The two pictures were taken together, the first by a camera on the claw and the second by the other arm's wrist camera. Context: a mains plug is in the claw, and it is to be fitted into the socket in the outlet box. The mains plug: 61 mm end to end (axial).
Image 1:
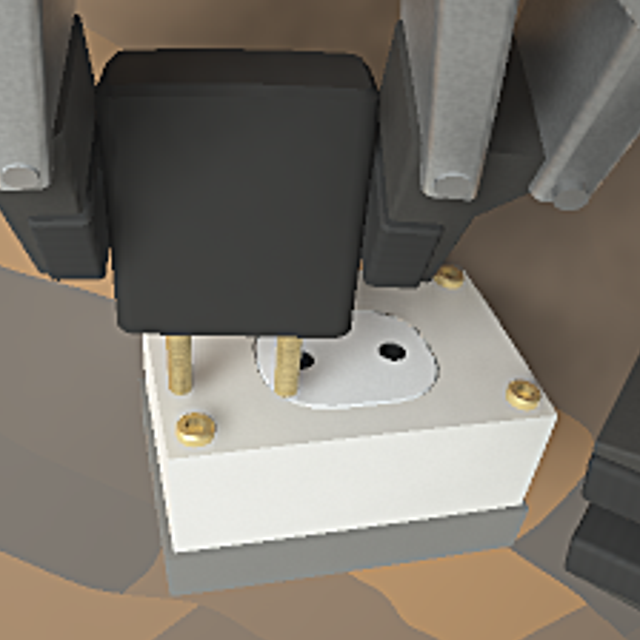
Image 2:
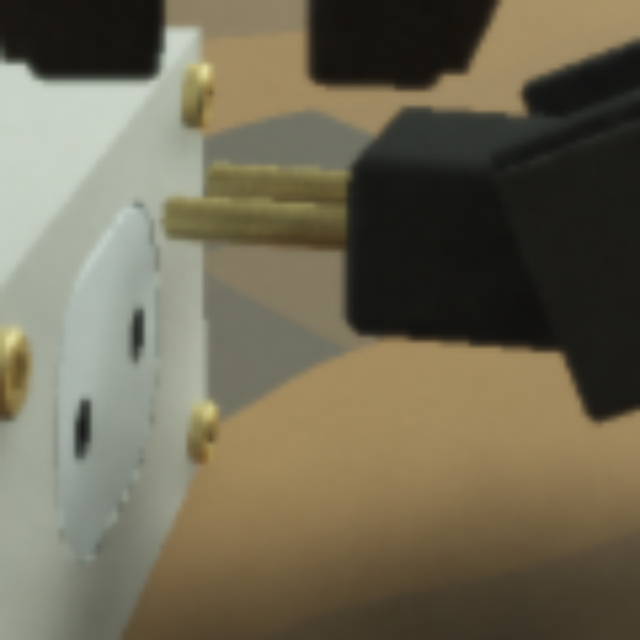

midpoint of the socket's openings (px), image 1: (346, 355)
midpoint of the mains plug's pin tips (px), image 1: (233, 389)
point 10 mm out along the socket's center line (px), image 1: (352, 314)
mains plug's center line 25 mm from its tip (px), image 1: (235, 277)
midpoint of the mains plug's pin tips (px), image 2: (187, 199)
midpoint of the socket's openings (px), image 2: (111, 380)
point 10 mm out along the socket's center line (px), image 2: (218, 390)
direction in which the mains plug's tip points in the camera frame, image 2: [-0.97, -0.10, 0.22]
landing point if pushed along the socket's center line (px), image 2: (171, 198)
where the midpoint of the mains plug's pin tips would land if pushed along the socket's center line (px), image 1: (233, 396)
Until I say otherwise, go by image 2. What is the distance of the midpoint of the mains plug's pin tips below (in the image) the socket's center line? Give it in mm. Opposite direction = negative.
-18
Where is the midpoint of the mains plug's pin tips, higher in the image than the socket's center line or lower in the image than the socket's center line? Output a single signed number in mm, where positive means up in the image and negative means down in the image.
18
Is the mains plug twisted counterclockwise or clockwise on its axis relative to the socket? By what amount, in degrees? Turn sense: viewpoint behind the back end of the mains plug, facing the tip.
11° clockwise
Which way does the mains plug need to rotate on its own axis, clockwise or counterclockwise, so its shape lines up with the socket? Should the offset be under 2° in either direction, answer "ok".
counterclockwise
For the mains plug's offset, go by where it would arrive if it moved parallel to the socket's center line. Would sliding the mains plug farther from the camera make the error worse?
Yes
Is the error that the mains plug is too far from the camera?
Yes
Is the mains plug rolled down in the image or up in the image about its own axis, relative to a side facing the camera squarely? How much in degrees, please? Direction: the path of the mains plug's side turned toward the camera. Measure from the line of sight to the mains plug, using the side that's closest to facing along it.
11° down
